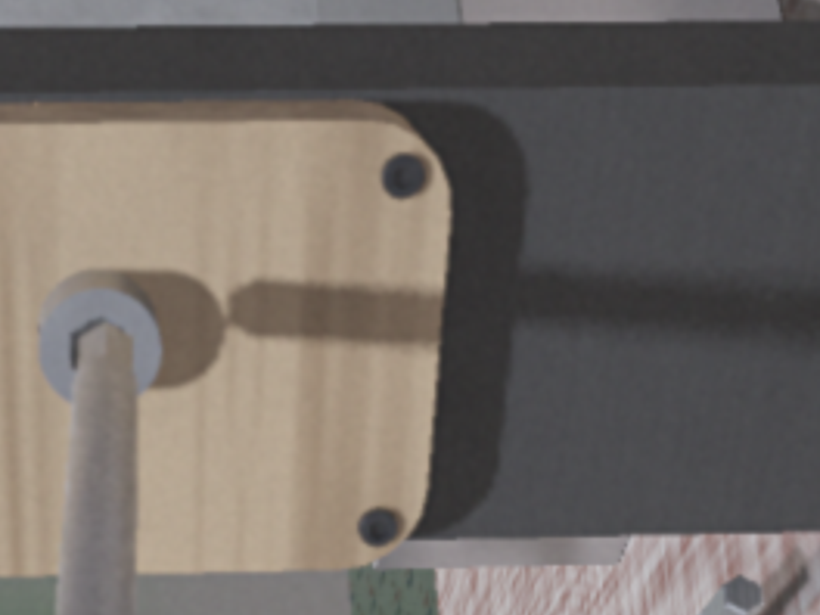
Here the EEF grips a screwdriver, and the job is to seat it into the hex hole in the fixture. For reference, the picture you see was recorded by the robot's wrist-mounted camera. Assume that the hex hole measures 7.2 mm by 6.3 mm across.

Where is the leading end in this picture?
[107, 350]

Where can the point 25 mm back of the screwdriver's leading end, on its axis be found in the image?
[103, 447]

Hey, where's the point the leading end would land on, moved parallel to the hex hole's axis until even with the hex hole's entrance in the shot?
[104, 325]

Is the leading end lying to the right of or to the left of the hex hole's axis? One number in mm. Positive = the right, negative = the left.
+0.8

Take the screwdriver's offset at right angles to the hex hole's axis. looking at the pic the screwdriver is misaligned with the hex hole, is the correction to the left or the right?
to the left

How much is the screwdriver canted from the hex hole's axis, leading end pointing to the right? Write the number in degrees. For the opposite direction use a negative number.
+3

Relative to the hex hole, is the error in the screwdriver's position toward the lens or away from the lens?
Toward the lens

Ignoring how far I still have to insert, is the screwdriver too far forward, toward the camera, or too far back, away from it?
It's too far forward.

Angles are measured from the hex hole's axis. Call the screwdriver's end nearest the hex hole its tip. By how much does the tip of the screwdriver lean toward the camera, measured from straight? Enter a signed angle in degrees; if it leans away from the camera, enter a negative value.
2°

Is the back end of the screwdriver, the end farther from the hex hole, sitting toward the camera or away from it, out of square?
Away from it
